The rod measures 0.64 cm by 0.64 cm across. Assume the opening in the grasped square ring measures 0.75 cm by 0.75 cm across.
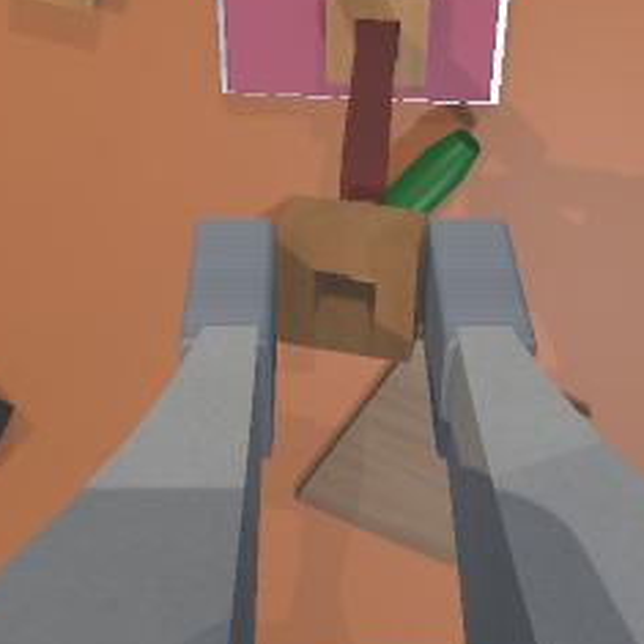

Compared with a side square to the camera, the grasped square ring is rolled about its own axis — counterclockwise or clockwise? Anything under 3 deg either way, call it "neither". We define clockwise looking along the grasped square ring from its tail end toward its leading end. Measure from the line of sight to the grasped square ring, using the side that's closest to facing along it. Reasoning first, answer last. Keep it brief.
Across its leading end, its midline runs from (293, 247) to (425, 266)
Square to the camera, that would run from (295, 235) to (422, 279)
So it's rolled about 14° counterclockwise
Answer: counterclockwise
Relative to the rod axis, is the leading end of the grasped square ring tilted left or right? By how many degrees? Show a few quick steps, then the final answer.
Leading end at (358, 257)
10 mm back along its center line: (342, 305)
If it were straight, that would be at (354, 307)
The difference has a component of 12.3 px left
At about 8.35 px/mm, that's 12.3 / 8.35 = 1.5 mm
Its tail end leans asin(1.5 / 10) = 9° that way, so its leading end points right
Answer: right, 9 deg
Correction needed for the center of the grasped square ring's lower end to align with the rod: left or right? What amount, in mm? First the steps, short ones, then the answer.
Leading end at (358, 257), rod at (363, 182)
Gap along the axis ≈ 13.8 mm
Pushed straight on, it lands at (364, 196)
Its miss has a component of 1.9 px right
Scale that way ≈ 7.32 px/mm
Offset = 1.9 / 7.32 = 0.3 mm
Answer: left, 0.3 mm
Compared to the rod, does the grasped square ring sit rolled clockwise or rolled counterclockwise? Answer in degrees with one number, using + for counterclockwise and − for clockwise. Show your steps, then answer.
Across its leading end, its midline runs from (293, 247) to (425, 266)
Matched to the rod, that would run from (293, 247) to (425, 266)
So it's rolled about 0°
Answer: 0
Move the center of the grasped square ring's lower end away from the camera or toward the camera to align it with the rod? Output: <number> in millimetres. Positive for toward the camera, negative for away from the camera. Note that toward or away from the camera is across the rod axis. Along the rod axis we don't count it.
+2.4
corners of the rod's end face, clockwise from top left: (340, 161), (387, 163), (386, 202), (340, 200)
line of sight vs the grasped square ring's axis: 38 deg
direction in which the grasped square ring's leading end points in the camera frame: [0.23, -0.52, 0.82]
